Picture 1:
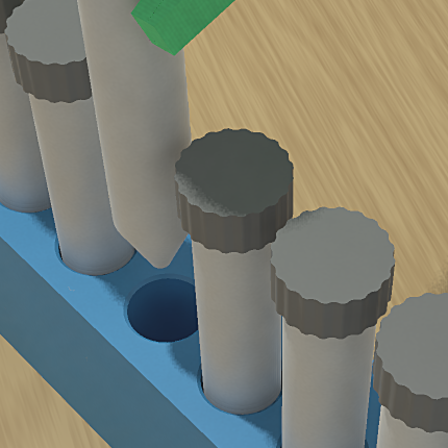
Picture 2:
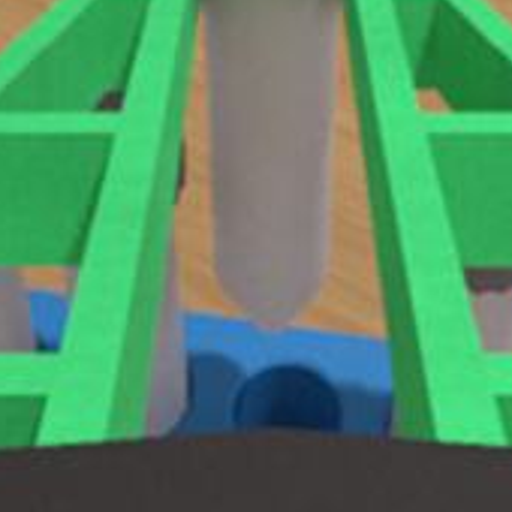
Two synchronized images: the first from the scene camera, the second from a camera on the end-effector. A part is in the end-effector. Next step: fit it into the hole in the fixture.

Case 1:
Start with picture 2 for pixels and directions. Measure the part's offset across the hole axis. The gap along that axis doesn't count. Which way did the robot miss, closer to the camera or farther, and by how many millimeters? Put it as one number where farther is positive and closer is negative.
+2.6 mm

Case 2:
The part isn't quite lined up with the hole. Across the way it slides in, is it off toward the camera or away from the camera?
away

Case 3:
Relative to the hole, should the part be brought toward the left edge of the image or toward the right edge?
It should be brought toward the right edge.
